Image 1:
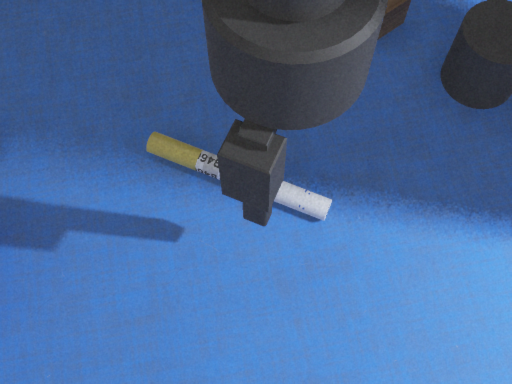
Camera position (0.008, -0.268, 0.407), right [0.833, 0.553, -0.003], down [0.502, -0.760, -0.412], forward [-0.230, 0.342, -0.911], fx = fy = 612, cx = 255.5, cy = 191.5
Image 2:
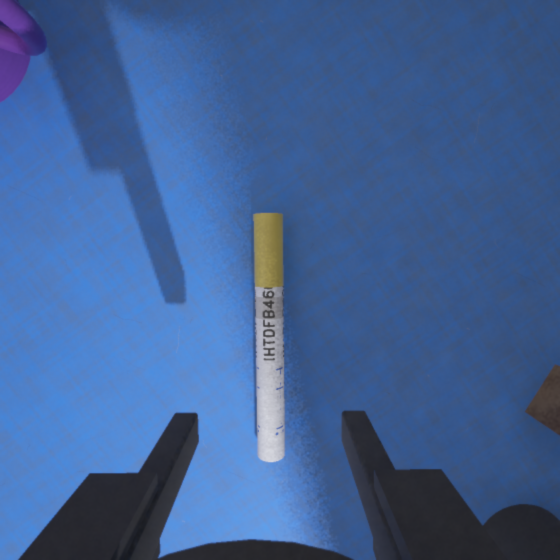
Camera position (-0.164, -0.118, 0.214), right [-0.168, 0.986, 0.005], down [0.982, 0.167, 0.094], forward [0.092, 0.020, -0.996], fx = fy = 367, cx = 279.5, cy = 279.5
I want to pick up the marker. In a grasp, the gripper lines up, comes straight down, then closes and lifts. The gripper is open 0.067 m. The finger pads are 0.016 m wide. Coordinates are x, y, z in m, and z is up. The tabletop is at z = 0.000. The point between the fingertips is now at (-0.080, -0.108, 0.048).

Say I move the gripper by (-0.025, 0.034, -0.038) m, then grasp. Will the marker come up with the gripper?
No

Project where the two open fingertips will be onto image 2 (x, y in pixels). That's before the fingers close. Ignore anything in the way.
(279, 361) and (396, 360)

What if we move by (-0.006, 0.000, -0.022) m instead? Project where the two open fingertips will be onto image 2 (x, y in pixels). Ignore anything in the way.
(209, 396) and (335, 394)

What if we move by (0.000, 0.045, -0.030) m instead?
(290, 411) and (410, 410)

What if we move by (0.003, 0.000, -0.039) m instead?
(213, 397) and (328, 396)

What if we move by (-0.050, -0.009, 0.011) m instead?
(190, 327) and (345, 325)
